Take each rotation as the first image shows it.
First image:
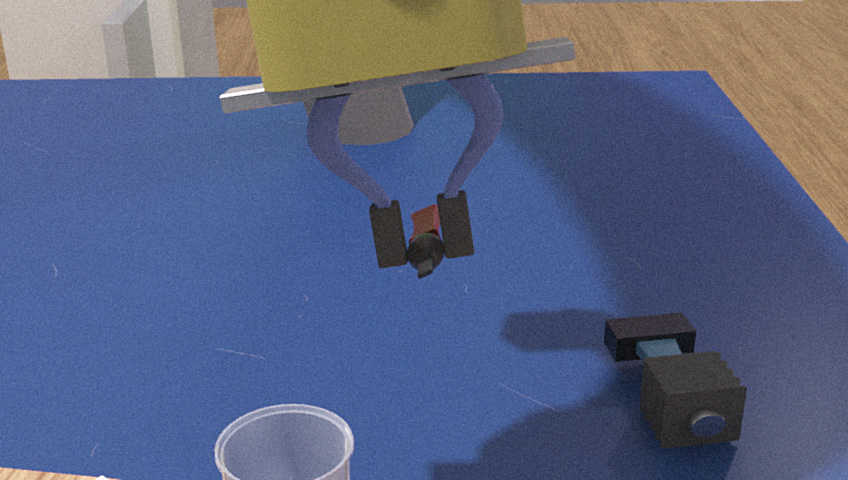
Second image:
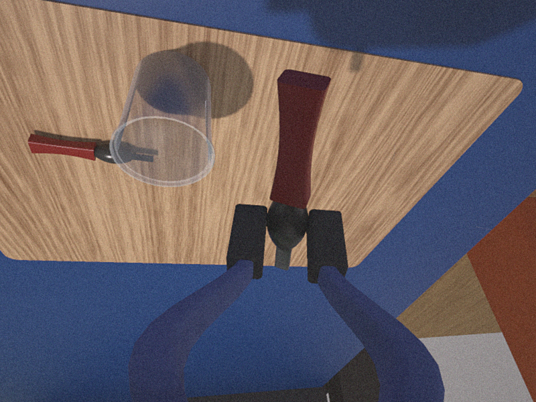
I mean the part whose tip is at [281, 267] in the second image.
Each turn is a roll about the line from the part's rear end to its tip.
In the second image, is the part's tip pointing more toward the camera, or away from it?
away
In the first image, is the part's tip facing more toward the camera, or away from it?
toward
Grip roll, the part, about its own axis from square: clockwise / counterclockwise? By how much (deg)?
counterclockwise, 16°
